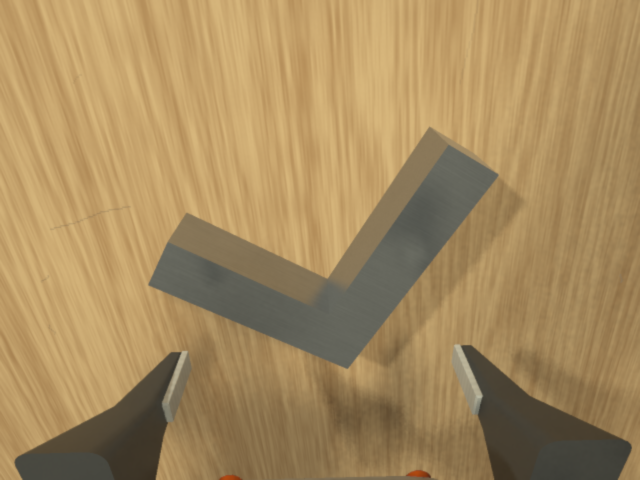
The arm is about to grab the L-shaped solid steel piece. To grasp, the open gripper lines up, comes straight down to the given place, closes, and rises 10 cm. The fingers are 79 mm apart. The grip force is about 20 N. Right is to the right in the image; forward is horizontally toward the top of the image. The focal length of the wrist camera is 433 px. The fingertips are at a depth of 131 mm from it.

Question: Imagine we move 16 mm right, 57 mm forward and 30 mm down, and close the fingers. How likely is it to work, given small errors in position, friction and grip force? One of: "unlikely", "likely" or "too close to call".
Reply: unlikely
